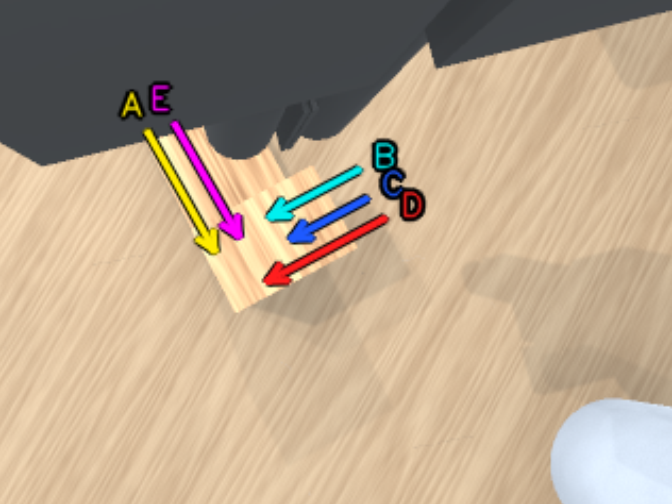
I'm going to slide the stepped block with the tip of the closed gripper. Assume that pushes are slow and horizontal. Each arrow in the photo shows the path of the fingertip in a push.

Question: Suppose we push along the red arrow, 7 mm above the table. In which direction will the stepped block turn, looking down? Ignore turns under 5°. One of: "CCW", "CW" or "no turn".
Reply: CW
